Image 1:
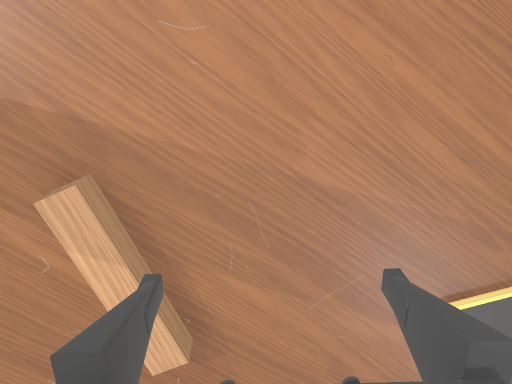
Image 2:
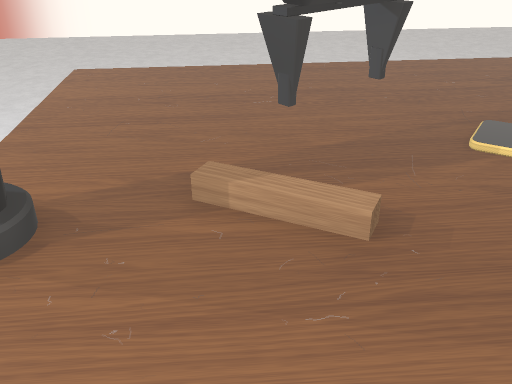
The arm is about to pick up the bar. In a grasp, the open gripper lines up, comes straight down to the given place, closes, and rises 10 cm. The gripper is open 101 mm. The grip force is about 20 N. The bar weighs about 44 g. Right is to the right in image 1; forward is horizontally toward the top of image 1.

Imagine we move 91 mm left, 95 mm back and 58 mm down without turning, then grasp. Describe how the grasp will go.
It's held firmly, and lifts cleanly.

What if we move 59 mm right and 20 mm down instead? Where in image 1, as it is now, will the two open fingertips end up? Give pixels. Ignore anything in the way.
(287, 260) and (481, 255)

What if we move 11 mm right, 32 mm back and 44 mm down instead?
(201, 287) and (368, 284)

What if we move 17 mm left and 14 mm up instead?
(115, 304) and (353, 298)
